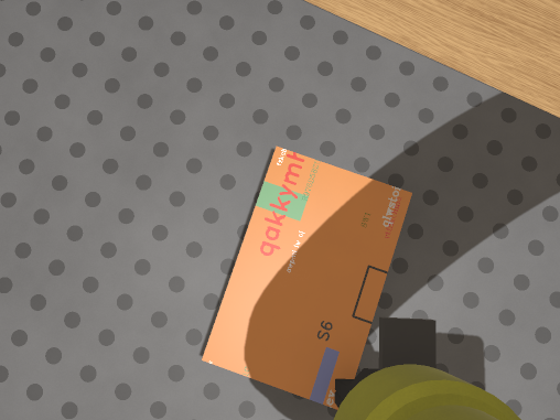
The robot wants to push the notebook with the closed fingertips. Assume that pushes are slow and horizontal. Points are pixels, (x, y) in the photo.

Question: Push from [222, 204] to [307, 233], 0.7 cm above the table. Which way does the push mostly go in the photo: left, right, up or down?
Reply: right

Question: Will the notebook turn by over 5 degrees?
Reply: Yes
